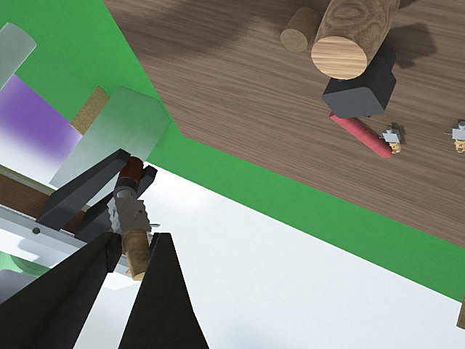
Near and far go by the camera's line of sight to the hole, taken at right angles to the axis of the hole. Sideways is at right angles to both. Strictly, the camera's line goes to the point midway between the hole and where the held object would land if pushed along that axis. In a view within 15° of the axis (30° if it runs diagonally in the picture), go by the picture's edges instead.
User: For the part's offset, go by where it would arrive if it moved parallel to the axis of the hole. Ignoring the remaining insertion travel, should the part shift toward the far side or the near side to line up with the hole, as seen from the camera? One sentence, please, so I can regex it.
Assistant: It should shift toward the far side.
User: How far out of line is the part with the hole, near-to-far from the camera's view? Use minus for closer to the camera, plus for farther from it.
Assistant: -5.4 mm
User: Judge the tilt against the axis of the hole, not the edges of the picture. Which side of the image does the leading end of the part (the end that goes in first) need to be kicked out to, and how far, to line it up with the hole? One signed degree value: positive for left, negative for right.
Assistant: -23°
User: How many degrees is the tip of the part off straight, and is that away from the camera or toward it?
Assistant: 9°, toward the camera
